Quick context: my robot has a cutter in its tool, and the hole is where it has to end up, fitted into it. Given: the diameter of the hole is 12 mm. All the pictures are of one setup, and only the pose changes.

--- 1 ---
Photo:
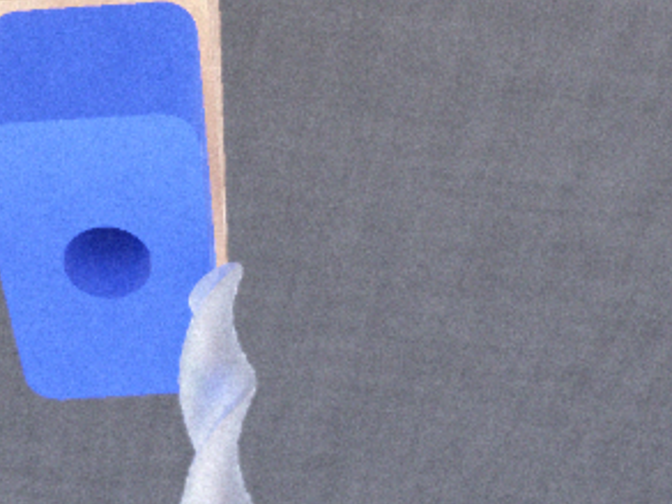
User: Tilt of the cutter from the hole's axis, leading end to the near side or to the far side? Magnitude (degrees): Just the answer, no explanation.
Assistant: 0 deg
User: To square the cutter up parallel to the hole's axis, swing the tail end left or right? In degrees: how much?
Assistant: 0 deg

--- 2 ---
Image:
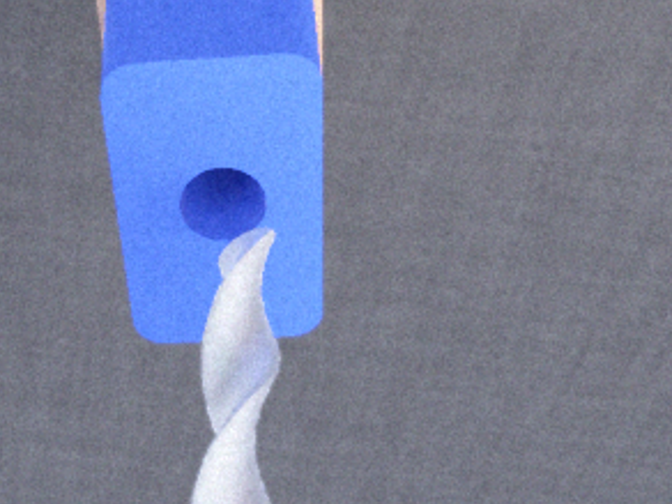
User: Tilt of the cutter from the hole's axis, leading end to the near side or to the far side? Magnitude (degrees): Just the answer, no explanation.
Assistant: 7 deg to the near side
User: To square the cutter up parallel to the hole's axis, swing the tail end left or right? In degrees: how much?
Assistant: 4 deg right

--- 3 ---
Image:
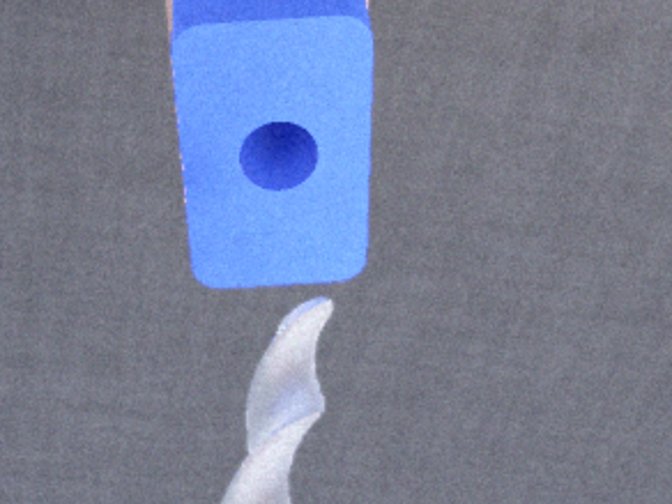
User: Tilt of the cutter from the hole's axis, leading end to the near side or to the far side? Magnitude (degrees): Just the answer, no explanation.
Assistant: 7 deg to the far side
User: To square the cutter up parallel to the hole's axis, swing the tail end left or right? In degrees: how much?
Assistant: 10 deg right

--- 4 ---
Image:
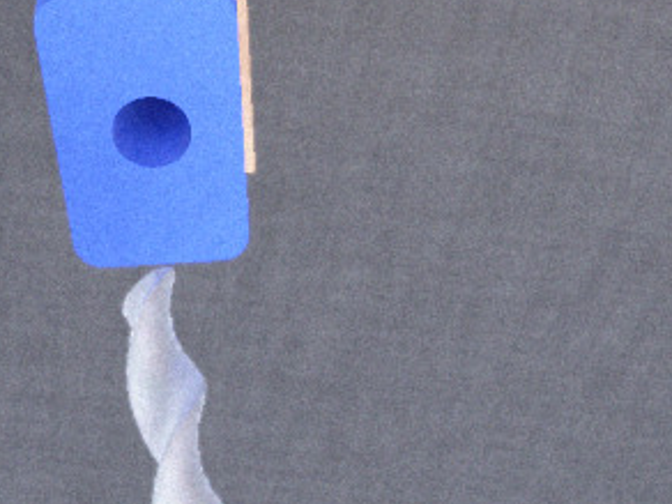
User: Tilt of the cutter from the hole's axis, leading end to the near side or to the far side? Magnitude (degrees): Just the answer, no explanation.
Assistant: 1 deg to the far side
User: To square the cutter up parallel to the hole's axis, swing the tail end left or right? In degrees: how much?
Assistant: 8 deg left

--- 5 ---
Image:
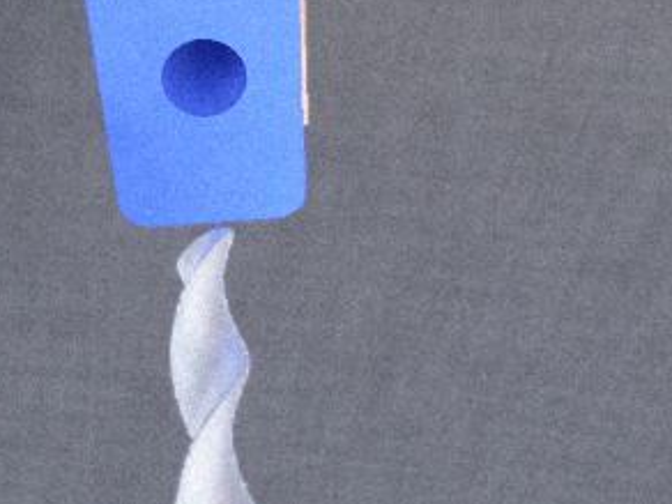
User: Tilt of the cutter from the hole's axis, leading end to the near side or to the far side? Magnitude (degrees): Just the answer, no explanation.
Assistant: 6 deg to the near side
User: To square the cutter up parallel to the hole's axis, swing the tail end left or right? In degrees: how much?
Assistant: 1 deg left

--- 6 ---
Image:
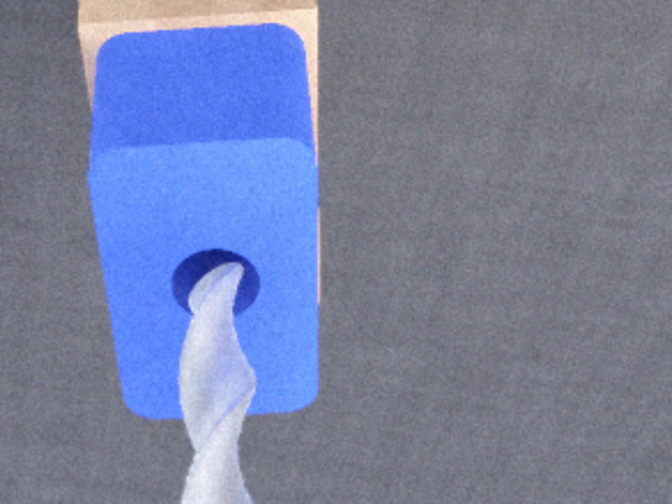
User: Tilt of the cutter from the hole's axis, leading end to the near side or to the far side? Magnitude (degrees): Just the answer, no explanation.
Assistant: 0 deg
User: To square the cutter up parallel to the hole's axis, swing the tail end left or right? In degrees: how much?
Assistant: 0 deg

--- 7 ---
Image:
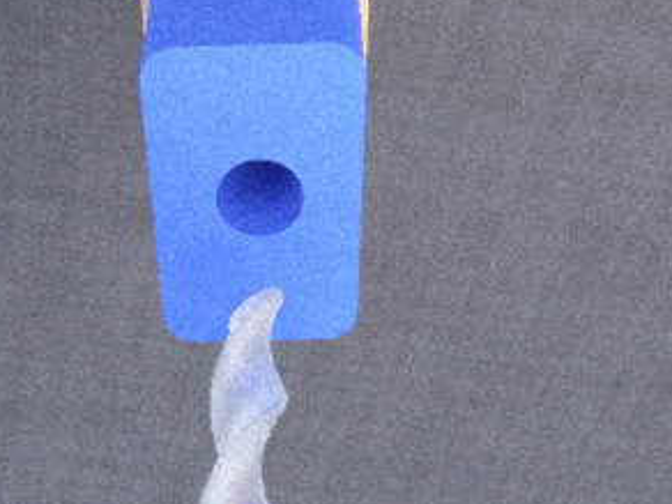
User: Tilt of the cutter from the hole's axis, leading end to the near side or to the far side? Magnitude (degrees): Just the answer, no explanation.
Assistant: 3 deg to the far side
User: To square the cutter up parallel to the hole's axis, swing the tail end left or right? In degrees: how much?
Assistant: 3 deg right

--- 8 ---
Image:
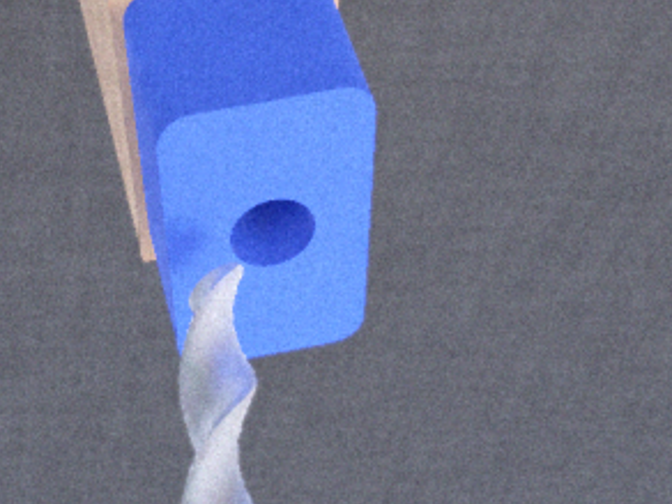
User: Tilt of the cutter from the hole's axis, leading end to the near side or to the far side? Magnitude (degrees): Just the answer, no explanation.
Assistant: 8 deg to the far side
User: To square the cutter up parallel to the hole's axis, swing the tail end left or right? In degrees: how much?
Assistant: 9 deg right
